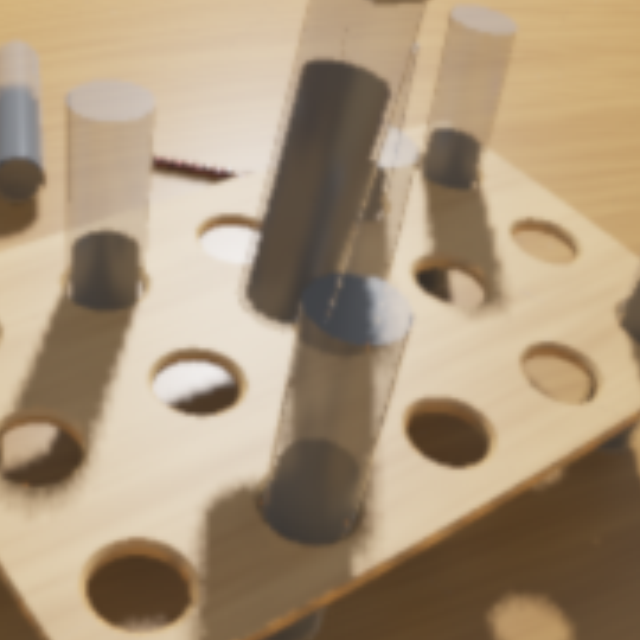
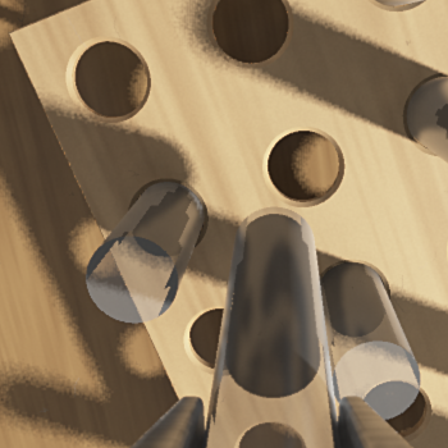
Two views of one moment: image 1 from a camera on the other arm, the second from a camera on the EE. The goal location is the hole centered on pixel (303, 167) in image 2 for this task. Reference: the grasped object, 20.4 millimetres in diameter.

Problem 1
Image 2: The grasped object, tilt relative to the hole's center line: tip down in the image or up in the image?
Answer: Up

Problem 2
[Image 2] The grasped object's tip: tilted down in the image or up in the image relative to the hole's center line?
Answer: Up

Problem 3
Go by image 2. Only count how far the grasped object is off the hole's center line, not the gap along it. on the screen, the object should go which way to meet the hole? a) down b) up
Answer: b

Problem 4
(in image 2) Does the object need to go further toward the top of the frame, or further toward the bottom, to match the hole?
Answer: Further toward the top

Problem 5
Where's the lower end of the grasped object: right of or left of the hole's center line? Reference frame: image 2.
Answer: Left

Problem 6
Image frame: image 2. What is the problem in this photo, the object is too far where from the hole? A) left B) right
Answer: A

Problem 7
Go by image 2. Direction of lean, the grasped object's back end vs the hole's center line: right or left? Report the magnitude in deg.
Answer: 0°
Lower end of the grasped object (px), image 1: [282, 305]
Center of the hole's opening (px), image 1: [198, 380]
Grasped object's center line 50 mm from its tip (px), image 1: [341, 97]
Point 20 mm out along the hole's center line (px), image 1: [205, 314]
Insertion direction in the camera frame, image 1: [-0.01, 0.70, 0.72]
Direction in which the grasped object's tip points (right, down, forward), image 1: [-0.11, 0.70, 0.71]
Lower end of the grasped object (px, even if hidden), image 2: [274, 243]
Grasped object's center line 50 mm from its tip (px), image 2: [273, 347]
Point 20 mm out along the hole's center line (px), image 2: [306, 182]
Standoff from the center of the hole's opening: 28.1 mm
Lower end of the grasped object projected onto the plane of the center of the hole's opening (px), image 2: [274, 214]
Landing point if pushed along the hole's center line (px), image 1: [265, 399]

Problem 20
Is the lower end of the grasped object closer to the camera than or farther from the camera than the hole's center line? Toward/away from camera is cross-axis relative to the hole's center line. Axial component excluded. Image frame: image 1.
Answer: Closer

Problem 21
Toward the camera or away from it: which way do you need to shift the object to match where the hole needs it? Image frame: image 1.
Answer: Away
